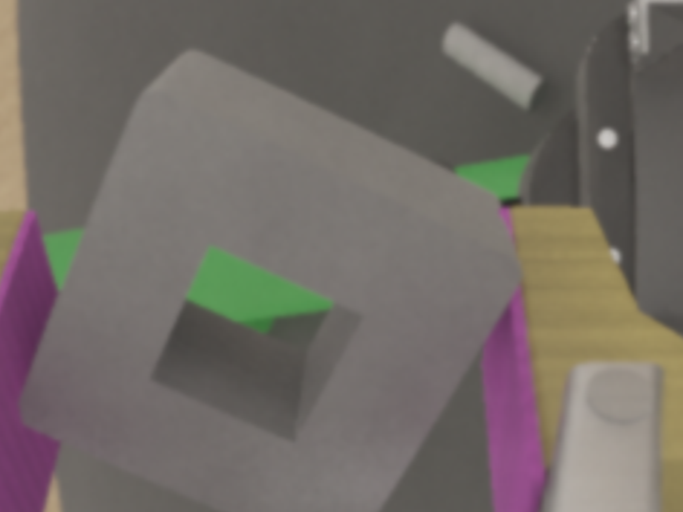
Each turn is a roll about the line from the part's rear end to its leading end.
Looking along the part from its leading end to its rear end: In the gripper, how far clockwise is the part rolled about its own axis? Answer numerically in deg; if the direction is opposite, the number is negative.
-27

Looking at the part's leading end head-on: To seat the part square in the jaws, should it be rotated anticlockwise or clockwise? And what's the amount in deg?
27° clockwise

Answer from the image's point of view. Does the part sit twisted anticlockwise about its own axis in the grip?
No

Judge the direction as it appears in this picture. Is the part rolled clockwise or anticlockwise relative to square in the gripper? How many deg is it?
27° clockwise
